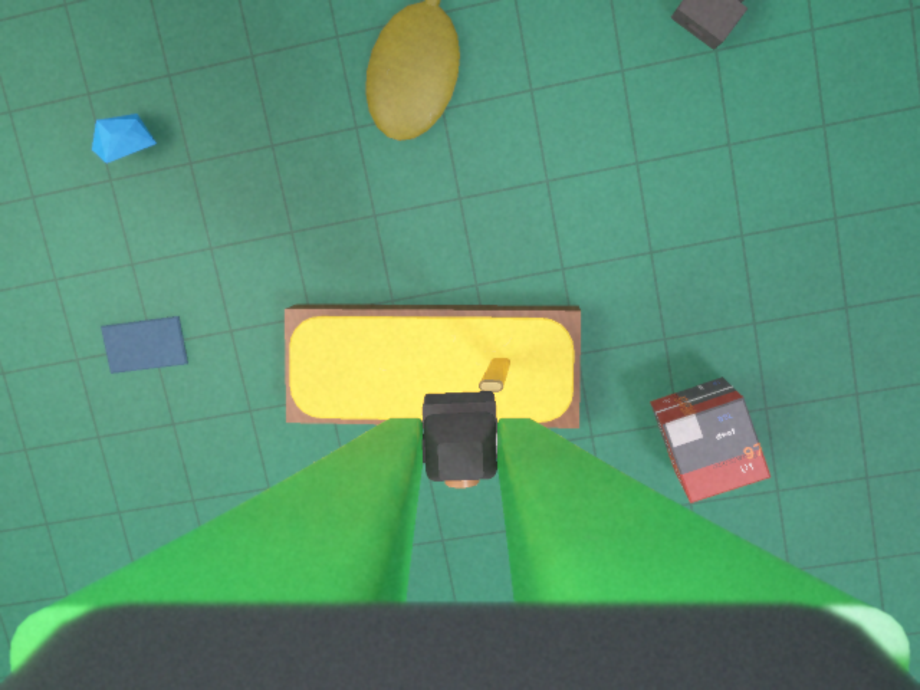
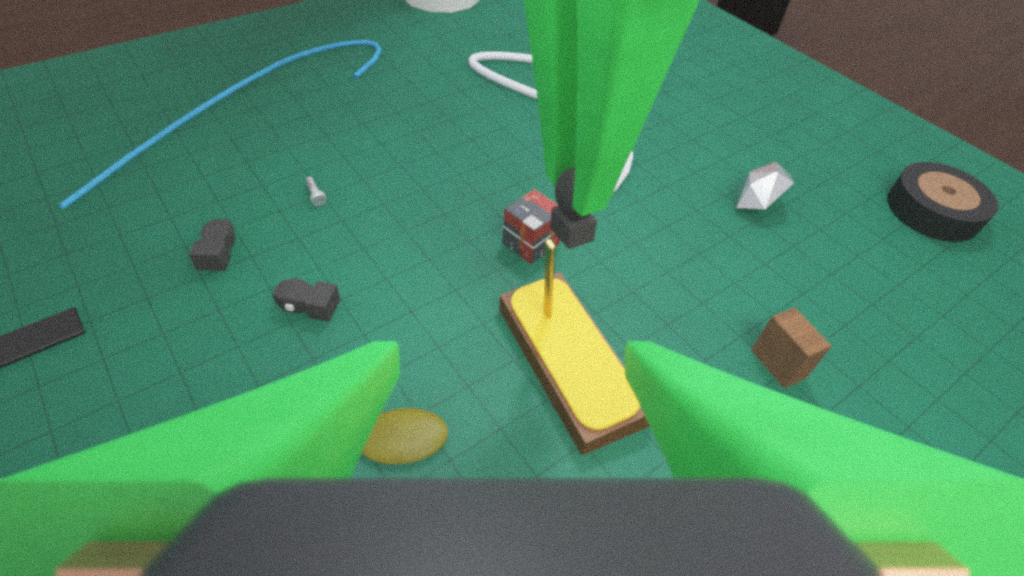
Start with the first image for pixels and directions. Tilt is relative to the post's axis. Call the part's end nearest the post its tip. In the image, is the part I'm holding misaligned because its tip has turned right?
No

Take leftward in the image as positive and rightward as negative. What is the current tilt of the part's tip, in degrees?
5°

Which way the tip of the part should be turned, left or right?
It should be turned to the right.

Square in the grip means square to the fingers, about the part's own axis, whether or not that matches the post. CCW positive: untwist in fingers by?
-2°

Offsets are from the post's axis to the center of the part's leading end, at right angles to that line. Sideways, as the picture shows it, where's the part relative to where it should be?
Too far left

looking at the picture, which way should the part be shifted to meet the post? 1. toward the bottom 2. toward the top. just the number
2

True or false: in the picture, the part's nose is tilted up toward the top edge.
True

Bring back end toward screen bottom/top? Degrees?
Toward screen top, 5°

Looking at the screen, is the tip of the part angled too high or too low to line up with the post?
Too high

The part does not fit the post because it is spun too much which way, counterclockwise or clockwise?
counterclockwise

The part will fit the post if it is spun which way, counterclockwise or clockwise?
clockwise

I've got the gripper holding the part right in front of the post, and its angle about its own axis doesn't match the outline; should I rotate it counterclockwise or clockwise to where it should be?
Rotate it 2° clockwise.
